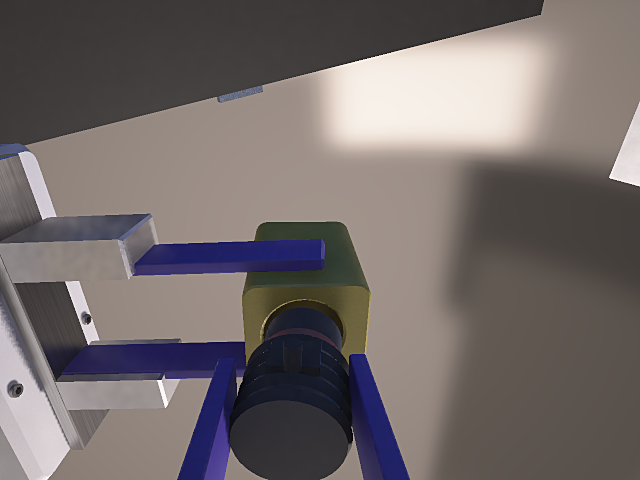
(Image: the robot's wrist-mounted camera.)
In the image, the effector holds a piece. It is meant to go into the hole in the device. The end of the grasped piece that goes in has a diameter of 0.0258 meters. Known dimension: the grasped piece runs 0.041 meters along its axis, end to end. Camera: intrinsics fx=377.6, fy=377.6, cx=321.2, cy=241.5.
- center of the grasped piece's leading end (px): (304, 337)
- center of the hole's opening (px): (303, 335)
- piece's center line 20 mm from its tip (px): (297, 380)
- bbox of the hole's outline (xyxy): [263, 301, 343, 367]
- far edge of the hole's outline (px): (305, 367)
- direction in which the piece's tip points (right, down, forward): [0.05, -0.40, 0.91]
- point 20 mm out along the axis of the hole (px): (305, 378)
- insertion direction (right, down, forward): [-0.07, -0.40, 0.91]
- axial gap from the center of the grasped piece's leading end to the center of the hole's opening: 1.7 mm
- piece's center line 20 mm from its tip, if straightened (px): (306, 380)
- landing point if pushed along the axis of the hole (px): (303, 334)

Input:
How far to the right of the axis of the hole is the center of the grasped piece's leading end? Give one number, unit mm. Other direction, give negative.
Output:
0.1

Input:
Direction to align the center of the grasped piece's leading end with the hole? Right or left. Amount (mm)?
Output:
0.1 mm left

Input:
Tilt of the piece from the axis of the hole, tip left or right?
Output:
right

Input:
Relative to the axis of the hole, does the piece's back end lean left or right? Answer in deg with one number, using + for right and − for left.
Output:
-7

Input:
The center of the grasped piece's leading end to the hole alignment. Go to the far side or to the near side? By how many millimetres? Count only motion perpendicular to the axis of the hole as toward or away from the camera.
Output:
0.5 mm to the far side

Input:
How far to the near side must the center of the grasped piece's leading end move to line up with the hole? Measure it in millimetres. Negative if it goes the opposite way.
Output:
-0.5
